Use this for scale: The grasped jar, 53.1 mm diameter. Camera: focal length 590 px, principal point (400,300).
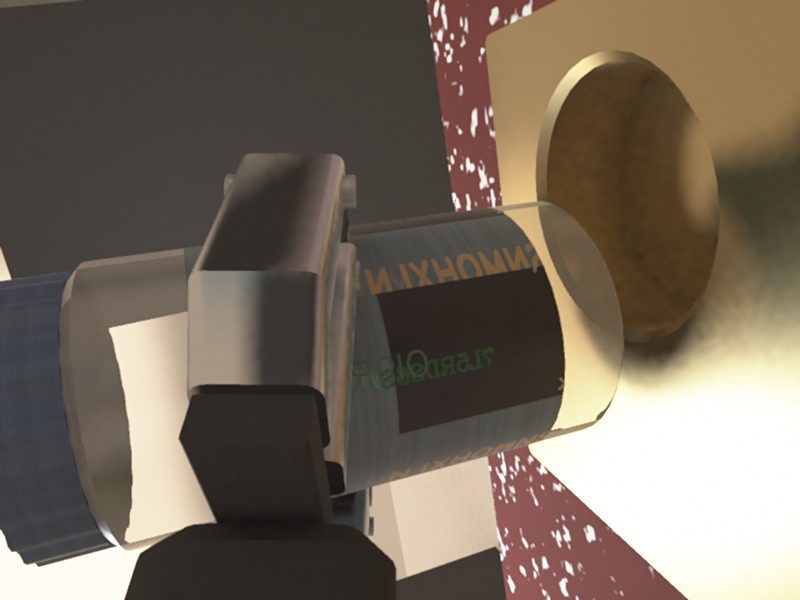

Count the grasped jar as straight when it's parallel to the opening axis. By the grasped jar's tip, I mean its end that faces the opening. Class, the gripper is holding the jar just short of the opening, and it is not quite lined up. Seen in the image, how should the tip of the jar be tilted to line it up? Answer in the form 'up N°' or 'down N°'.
up 2.8°
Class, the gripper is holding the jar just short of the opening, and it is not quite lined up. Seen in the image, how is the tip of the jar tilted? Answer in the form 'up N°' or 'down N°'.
down 2.8°
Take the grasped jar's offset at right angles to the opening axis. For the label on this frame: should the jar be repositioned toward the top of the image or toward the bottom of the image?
Top
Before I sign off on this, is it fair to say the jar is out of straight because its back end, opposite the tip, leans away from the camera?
No
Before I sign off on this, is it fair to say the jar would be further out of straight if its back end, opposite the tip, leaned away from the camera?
No
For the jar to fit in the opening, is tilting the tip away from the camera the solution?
No
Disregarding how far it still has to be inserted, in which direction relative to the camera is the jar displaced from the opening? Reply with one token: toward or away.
away
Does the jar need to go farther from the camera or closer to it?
Closer to the camera, by 16.7 mm.
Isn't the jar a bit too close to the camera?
No
